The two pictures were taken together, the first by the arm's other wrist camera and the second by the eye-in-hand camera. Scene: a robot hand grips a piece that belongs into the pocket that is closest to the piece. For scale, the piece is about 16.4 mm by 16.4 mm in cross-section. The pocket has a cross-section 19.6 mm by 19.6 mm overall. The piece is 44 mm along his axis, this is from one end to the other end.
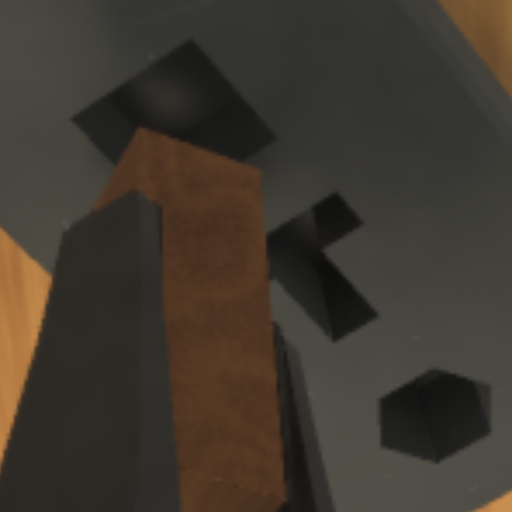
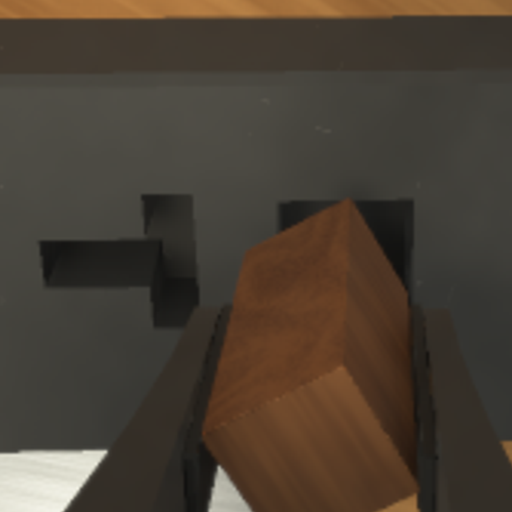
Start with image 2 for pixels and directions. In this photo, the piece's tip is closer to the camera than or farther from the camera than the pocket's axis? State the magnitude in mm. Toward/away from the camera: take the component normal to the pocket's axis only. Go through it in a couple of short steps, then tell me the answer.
Image 2: tip at (327, 272), pocket at (346, 260)
Image 1: tip at (172, 193), pocket at (175, 128)
Let g be the gap along the axis, d the offset away from image 2's camera, and s the offset to the right in image 2
s ≈ -2.7 mm
In image 2 it looks 1.5 mm out along the axis: 0.51 g + 0.86 d + 0.01 s = 1.5
In image 1 it looks 7.9 mm out along the axis: 0.58 g - 0.45 d - 0.68 s = 7.9
Solving: g = 8.1 mm, d = -3.0 mm
Answer: 3.0 mm closer
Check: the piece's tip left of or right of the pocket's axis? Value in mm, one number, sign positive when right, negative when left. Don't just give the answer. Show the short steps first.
Tip at (327, 272), pocket at (346, 260)
Gap along the axis ≈ 8.1 mm
Pushed straight in, it lands at (326, 242)
Its miss has a component of 18.9 px left
Scale that way ≈ 6.87 px/mm
Offset = 18.9 / 6.87 = 2.8 mm
Answer: -2.8
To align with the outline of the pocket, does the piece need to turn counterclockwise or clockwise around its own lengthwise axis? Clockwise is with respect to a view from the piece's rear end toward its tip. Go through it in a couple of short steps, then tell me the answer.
Across its tip, its midline runs from (275, 298) to (379, 245)
Matched to the pocket, that would run from (267, 271) to (386, 272)
So it's rolled about 29° counterclockwise
Answer: clockwise
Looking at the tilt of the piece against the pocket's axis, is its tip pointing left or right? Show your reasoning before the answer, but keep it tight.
Tip at (327, 272)
30 mm back along its center line: (318, 388)
If it were straight, that would be at (329, 410)
The difference has a component of 10.6 px left
At about 8.85 px/mm, that's 10.6 / 8.85 = 1.2 mm
Its rear end leans asin(1.2 / 30) = 2° that way, so its tip points right
Answer: right
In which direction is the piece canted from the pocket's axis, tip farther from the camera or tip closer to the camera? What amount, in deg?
6° farther
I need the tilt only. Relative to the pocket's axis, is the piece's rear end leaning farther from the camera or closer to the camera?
closer
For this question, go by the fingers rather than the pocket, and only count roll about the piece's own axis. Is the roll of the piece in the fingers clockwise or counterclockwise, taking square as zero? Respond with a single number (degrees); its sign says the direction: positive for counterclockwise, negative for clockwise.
29
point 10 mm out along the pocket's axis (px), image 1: (179, 176)
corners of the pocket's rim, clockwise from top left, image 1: (69, 118), (191, 38), (278, 138), (159, 213)
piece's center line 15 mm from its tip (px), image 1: (171, 286)
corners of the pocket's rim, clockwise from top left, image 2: (277, 201), (414, 199), (411, 315), (280, 318)
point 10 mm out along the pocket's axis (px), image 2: (347, 297)
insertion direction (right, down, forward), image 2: [-0.05, -0.42, 0.90]
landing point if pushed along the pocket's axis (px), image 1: (169, 154)
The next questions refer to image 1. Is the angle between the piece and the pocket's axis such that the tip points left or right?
right
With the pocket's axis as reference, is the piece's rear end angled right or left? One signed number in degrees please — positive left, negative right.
3
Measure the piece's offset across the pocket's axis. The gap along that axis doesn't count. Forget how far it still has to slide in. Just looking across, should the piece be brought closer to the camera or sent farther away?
closer
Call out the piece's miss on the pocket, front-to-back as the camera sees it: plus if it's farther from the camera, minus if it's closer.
+4.0 mm
